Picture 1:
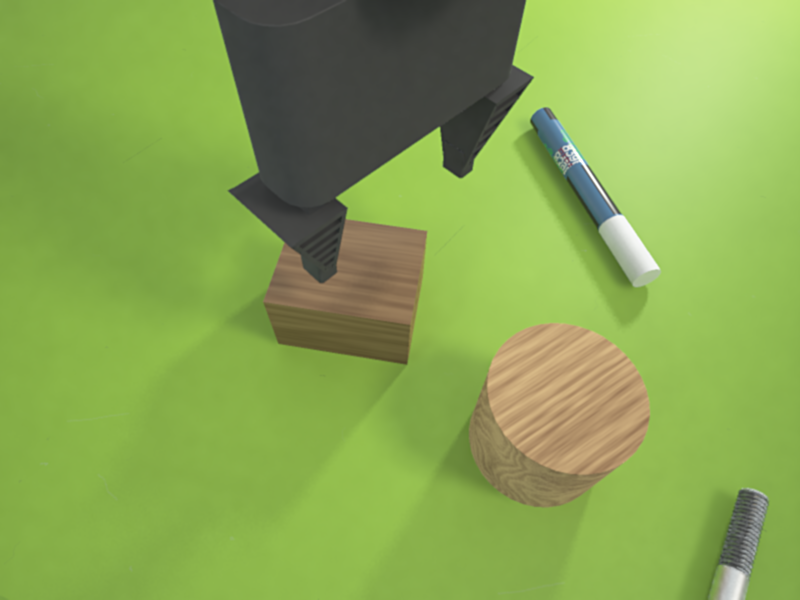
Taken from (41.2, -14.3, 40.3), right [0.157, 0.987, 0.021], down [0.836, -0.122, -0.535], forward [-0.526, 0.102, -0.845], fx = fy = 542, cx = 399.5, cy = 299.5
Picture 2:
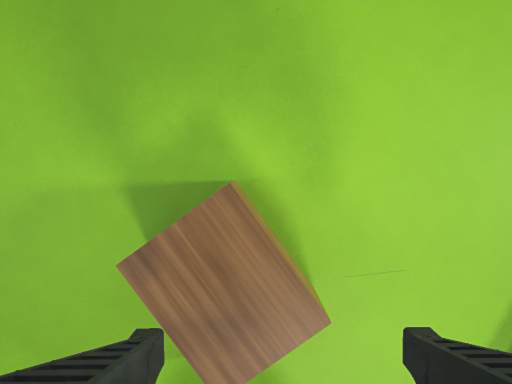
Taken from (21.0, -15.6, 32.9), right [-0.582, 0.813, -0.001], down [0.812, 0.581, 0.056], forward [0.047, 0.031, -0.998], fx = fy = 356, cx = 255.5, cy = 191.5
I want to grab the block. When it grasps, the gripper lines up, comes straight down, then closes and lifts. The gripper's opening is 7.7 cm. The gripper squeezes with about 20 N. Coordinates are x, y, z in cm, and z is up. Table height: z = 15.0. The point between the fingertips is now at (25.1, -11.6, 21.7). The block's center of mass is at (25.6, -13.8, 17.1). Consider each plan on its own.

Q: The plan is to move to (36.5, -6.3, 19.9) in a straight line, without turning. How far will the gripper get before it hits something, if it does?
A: About 9.3 cm

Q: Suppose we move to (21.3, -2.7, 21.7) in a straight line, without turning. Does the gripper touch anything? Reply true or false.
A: false

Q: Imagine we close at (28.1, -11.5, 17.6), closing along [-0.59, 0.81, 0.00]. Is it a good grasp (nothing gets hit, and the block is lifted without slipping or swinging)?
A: No.

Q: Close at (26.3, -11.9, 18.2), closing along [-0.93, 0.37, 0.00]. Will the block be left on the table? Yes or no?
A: No

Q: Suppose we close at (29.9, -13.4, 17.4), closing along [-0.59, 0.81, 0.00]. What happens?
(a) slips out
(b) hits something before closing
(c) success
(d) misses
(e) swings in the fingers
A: b

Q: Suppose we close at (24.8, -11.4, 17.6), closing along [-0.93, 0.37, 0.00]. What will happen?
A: A finger hits the block on the way in.

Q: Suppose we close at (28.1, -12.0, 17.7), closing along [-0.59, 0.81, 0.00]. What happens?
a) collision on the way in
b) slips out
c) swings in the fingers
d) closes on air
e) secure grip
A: b

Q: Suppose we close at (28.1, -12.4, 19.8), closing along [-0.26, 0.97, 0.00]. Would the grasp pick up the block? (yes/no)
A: no

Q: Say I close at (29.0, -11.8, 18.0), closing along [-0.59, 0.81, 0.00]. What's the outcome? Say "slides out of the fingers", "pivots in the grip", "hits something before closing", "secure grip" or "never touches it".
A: slides out of the fingers
